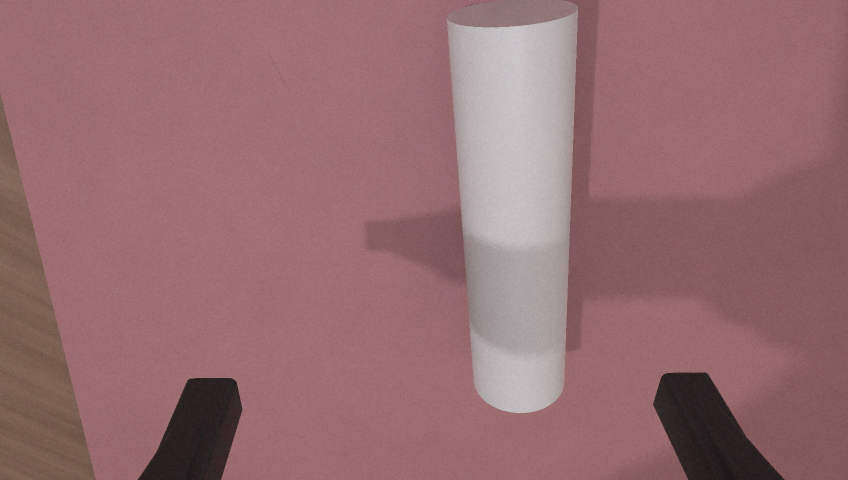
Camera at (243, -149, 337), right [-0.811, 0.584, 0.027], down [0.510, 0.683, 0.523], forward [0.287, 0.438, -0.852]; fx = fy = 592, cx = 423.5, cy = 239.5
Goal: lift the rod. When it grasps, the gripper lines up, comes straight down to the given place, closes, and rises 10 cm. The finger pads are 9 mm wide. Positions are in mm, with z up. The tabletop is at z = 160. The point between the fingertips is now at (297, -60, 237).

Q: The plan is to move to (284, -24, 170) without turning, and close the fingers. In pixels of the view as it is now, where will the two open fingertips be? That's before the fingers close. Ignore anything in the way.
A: (386, 293) and (663, 291)

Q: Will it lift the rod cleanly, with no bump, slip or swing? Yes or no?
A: Yes
